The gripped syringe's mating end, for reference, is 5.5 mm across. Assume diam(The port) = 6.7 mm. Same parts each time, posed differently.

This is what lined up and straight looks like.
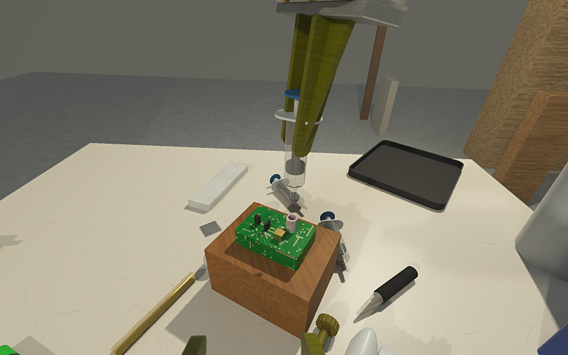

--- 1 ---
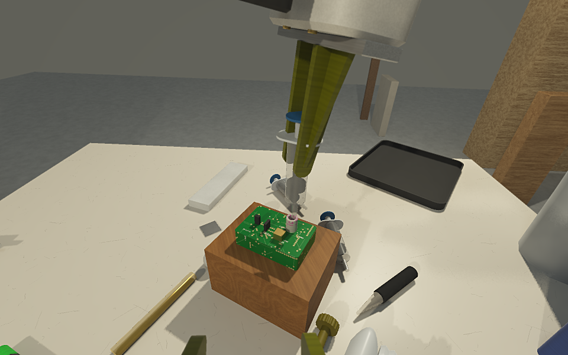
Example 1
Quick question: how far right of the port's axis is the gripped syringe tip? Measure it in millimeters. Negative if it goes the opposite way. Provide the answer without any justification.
1.6

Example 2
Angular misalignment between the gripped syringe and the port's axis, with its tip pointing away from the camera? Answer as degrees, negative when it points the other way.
0
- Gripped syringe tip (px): [294, 214]
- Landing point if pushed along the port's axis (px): [293, 221]
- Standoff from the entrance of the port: 7.5 mm

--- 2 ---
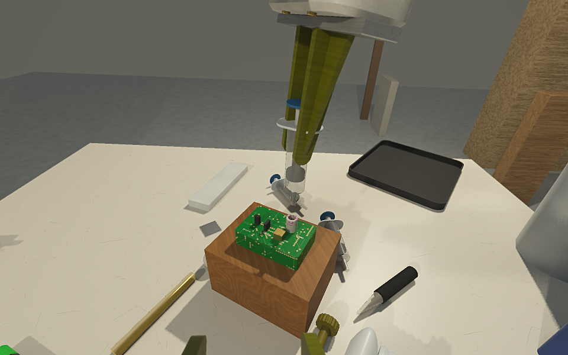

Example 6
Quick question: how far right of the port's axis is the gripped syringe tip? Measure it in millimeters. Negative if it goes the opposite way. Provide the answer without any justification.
-0.1

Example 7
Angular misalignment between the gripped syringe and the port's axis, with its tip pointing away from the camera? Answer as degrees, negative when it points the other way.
0
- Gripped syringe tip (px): [292, 203]
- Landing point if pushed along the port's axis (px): [292, 217]
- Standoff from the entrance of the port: 15.0 mm

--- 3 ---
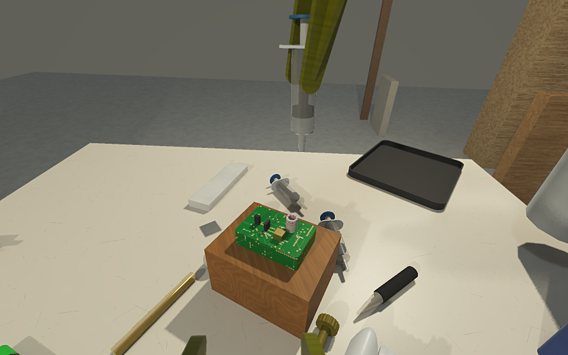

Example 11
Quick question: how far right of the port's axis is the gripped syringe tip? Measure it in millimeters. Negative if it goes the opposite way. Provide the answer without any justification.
3.9

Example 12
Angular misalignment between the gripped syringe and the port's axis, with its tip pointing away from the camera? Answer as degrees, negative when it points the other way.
-4
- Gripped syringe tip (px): [301, 150]
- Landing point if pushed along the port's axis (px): [296, 216]
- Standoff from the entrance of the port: 62.7 mm

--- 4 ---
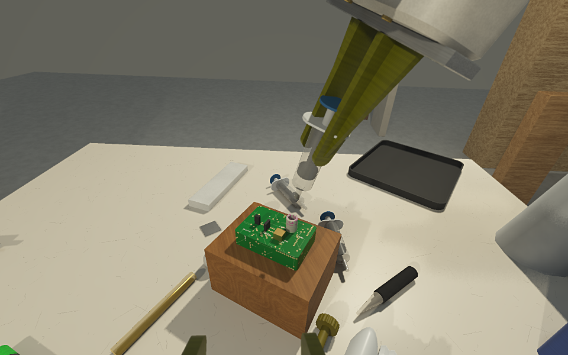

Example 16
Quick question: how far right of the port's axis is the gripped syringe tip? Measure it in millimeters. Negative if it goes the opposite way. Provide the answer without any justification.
2.4

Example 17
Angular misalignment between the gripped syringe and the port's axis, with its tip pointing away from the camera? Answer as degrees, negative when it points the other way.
7
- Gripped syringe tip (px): [296, 197]
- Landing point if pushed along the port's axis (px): [294, 217]
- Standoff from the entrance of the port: 21.7 mm

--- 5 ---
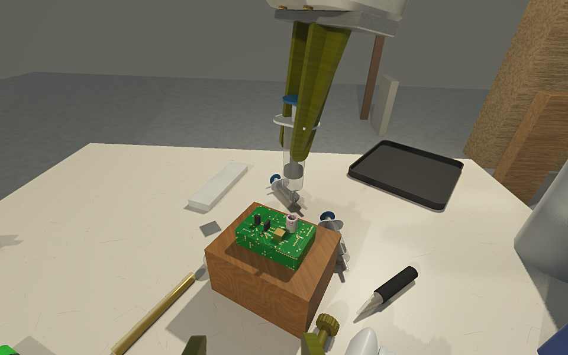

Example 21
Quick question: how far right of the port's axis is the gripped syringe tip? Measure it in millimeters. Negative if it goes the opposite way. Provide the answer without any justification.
-1.2

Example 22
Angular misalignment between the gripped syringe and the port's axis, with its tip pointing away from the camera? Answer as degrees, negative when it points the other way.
0
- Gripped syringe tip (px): [291, 201]
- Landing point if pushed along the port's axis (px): [290, 217]
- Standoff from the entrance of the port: 17.3 mm
